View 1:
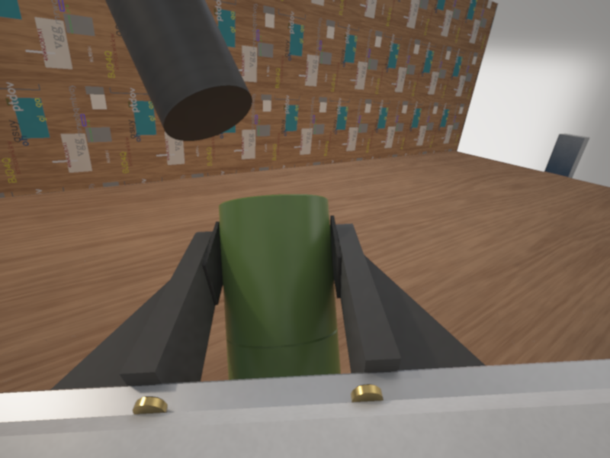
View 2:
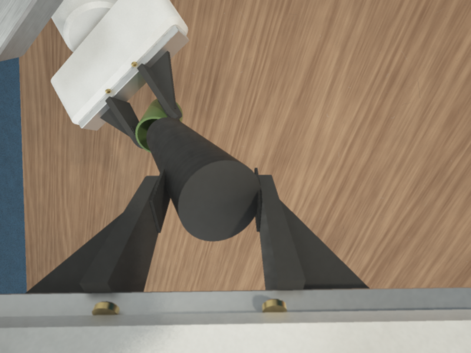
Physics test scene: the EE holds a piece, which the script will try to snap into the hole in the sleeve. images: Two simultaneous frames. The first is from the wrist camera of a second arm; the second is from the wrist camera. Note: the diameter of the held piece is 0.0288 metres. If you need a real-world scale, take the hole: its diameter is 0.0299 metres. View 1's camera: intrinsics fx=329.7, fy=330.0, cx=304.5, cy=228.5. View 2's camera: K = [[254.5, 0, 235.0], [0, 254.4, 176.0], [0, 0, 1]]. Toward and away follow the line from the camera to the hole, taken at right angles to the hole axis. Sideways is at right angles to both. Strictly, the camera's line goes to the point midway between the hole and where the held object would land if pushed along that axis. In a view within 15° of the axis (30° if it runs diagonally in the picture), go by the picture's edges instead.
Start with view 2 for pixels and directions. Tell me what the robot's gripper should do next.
Tilt the piece's back end 11° left and 19° away from the camera, pivoting on its tip. Shift the piece 8.2 mm left and 16.3 mm away from the camera. Then guide it straight in.
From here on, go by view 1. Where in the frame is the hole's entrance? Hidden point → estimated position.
[274, 203]
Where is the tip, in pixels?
[210, 115]
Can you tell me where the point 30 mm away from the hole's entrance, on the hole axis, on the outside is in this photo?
[267, 107]
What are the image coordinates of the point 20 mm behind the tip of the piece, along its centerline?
[184, 61]
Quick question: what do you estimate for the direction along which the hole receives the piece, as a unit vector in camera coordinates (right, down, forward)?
[0.07, 1.00, -0.05]
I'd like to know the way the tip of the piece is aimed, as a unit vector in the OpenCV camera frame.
[0.43, 0.90, -0.08]
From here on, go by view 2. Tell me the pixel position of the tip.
[168, 138]
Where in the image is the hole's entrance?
[156, 136]
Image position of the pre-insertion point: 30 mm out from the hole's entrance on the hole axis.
[149, 154]
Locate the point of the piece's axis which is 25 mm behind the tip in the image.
[174, 146]
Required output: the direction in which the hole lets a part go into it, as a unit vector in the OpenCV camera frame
[-0.09, -0.55, 0.83]
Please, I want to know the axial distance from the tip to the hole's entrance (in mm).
28.8
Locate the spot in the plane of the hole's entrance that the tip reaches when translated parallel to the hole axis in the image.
[173, 122]
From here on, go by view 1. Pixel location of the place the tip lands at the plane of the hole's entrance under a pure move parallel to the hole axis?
[215, 207]
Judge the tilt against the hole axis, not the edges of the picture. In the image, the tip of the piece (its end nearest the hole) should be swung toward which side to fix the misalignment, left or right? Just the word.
left
